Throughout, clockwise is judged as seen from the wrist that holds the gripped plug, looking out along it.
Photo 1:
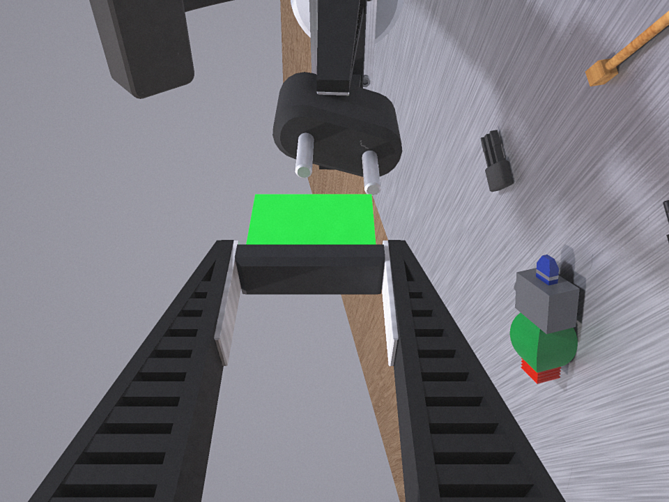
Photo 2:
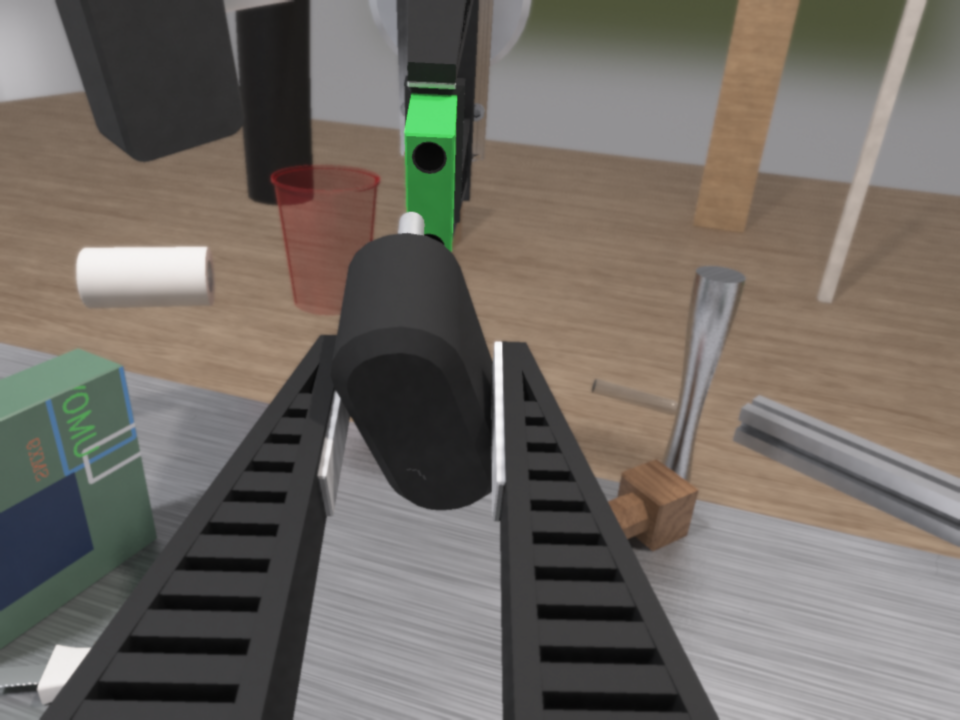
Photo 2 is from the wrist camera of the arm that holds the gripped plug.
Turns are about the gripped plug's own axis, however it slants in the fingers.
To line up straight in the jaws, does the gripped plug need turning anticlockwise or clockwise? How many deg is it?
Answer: clockwise, 17 degrees

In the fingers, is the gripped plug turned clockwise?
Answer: no
